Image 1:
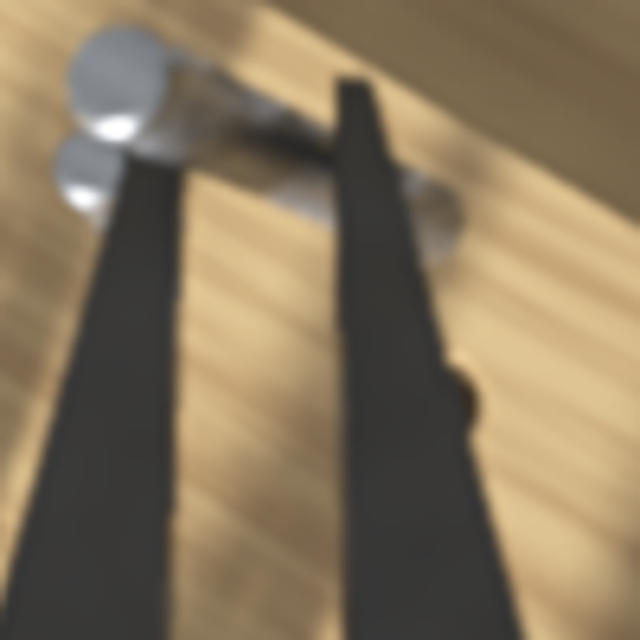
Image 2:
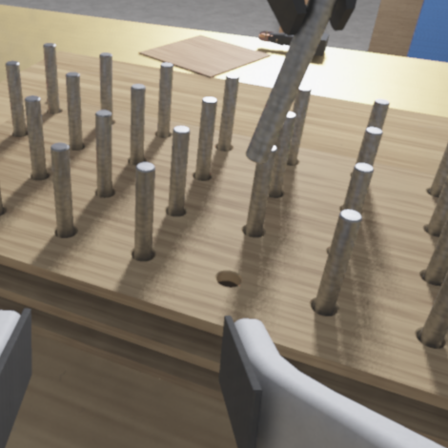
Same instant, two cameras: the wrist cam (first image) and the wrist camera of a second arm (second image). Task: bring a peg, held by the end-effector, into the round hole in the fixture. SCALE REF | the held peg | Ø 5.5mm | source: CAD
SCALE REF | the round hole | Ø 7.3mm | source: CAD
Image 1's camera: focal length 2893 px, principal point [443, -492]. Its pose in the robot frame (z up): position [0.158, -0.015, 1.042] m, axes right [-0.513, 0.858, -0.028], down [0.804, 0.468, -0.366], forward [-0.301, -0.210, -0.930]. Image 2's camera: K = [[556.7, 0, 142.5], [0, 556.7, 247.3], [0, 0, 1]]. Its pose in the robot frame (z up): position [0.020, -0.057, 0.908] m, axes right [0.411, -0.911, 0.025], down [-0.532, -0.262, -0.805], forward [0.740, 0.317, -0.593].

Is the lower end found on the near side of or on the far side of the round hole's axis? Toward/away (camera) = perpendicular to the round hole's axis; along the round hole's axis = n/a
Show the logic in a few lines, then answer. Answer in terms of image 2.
Lower end at [255, 158], round hole at [228, 278]
Gap along the axis ≈ 43.1 mm
Pushed straight in, it lands at [233, 297]
Its miss has a component of 17.5 px to the near side
Scale that way ≈ 2.22 px/mm
Offset = 17.5 / 2.22 = 7.9 mm
So: near side
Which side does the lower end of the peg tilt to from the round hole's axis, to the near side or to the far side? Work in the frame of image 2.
near side
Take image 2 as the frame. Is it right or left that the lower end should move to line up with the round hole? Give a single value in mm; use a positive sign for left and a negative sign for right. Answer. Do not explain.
2.0
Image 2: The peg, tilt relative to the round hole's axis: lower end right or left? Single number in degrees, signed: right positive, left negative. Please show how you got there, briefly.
Lower end at [255, 158]
30 mm back along its center line: [310, 30]
If it were straight, that would be at [277, 26]
The difference has a component of 34.1 px right
At about 5.01 px/mm, that's 34.1 / 5.01 = 6.8 mm
Its rear end leans asin(6.8 / 30) = 13° that way, so its lower end points left
So: -13
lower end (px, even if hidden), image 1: [427, 222]
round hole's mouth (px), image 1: [436, 402]
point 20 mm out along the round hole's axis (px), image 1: [428, 380]
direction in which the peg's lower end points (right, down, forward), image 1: [0.27, 0.35, 0.90]
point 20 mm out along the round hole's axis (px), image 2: [237, 221]
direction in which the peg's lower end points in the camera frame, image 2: [-0.26, 0.80, 0.55]
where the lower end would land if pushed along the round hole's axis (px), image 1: [445, 296]
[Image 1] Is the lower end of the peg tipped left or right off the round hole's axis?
right
